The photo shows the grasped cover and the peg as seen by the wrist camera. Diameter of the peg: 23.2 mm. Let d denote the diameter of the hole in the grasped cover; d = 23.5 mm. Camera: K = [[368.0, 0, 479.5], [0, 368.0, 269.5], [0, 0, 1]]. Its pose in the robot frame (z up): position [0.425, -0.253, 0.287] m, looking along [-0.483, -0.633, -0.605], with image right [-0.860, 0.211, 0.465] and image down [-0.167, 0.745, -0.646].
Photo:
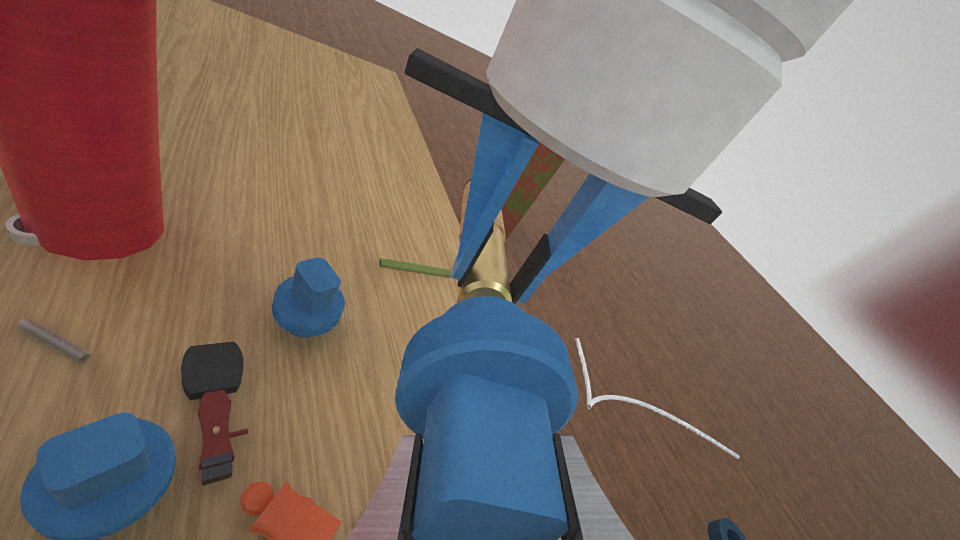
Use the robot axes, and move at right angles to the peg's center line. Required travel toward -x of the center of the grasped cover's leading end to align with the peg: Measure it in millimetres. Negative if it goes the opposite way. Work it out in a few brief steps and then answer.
Move to the right ≈ 0.2 mm, along [-0.85, 0.19, 0.49]
Move away from the viewer ≈ 5.5 mm, along [-0.42, 0.31, -0.85]
x: 0.2 × -0.85 + 5.5 × -0.42 = -2.5 mm
=> 2.5

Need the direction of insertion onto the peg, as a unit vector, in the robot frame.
[-0.32, -0.93, -0.18]

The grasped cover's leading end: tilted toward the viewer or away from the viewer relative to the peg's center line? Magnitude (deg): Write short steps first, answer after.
If it were straight, the grasped cover would be seen about 41° from end-on
It's seen about 44° from end-on
Its back end leans 44 - 41 = 3° away from the viewer, so its leading end points toward the viewer
=> Toward, 3°

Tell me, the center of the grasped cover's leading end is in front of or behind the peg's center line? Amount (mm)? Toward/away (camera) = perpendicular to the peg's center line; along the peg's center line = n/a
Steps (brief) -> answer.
Leading end at (484, 332), peg at (484, 306)
Gap along the axis ≈ 22.8 mm
Pushed straight on, it lands at (483, 295)
Its miss has a component of 10.7 px toward the viewer
Scale that way ≈ 1.95 px/mm
Offset = 10.7 / 1.95 = 5.5 mm
=> In front, 5.5 mm

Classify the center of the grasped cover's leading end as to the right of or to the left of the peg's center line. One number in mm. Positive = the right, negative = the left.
-0.2

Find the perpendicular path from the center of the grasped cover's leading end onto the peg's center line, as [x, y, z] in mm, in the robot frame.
[-2.4, 1.7, -4.6]

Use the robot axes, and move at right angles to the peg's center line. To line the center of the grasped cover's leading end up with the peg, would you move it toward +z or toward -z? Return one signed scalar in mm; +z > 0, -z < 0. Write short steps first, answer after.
Move to the right ≈ 0.2 mm, along [-0.85, 0.19, 0.49]
Move away from the viewer ≈ 5.5 mm, along [-0.42, 0.31, -0.85]
z: 0.2 × 0.49 + 5.5 × -0.85 = -4.6 mm
=> -4.6

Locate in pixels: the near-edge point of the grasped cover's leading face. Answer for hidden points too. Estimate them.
(483, 295)

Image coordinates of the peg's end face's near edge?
(483, 287)

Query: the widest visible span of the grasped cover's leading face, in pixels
94 px

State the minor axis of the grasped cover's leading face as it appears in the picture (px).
69 px

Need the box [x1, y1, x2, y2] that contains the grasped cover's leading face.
[437, 295, 531, 365]

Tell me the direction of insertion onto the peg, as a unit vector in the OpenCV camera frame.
[-0.01, -0.52, 0.85]

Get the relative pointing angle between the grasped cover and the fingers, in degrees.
0°
